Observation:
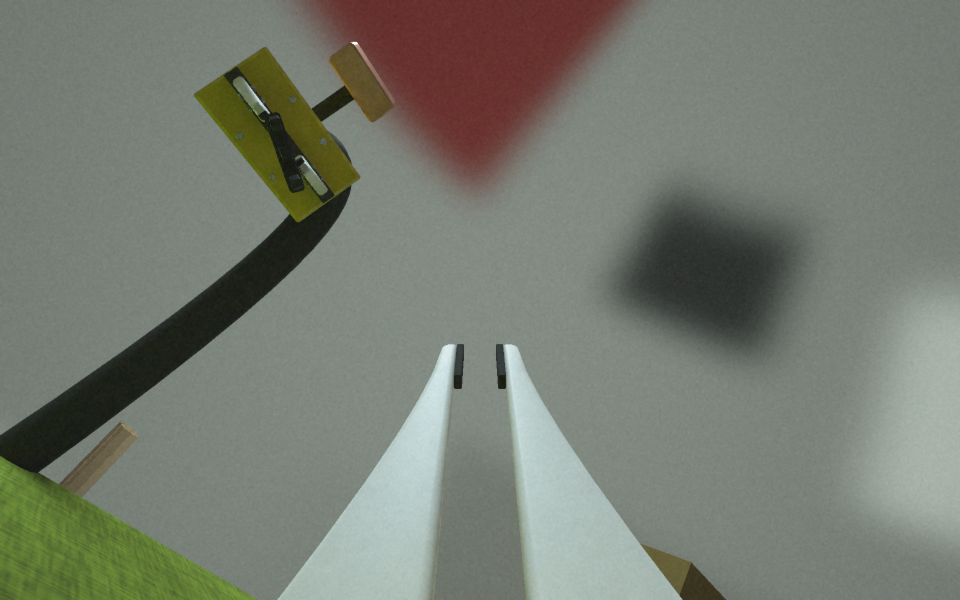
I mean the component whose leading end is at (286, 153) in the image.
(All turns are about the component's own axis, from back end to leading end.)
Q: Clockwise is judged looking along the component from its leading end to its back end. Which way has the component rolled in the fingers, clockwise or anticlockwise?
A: clockwise
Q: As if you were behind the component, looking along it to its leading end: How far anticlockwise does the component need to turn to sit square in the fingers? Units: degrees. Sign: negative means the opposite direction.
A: -20
